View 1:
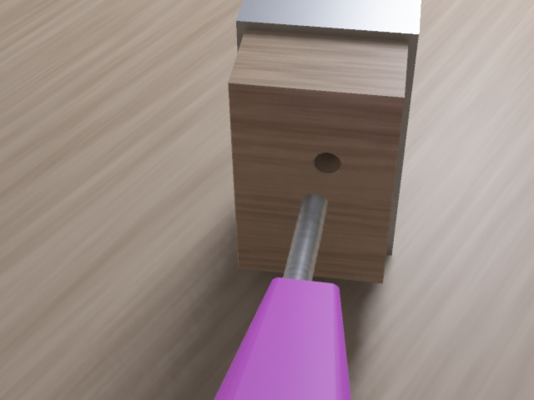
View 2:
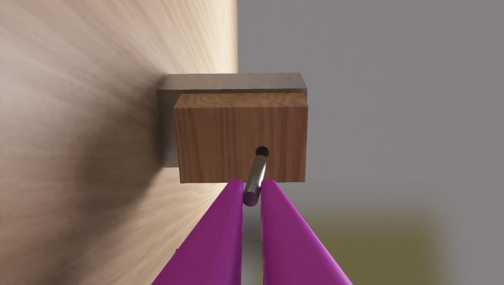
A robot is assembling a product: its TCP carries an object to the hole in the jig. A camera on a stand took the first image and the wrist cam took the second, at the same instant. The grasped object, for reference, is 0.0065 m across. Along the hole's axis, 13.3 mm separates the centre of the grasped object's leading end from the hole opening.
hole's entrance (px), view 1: x=327, y=164
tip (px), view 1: x=315, y=202
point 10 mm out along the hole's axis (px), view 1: x=322, y=191
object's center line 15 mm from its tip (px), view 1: x=303, y=252
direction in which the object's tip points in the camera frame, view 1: [0.21, -0.76, 0.62]
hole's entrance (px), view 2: x=262, y=152
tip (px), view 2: x=260, y=161
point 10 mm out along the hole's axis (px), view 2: x=262, y=161
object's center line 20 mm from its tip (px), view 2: x=255, y=178
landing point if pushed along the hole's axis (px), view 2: x=260, y=150
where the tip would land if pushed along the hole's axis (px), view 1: x=321, y=167
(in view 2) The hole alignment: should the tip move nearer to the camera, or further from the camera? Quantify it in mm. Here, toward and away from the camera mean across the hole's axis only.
2 mm further
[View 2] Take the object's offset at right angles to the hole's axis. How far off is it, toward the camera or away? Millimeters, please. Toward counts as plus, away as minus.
+2 mm
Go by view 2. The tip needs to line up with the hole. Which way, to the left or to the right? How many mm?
1 mm right
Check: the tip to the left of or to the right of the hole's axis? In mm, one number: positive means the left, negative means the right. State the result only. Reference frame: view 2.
1
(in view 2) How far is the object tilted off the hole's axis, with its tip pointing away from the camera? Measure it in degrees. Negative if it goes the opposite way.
4
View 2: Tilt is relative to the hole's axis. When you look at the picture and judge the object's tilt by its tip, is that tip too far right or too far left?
The tip is too far right.
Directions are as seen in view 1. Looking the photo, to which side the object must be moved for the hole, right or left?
Right
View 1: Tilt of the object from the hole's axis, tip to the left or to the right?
right
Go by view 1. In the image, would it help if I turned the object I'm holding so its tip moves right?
No
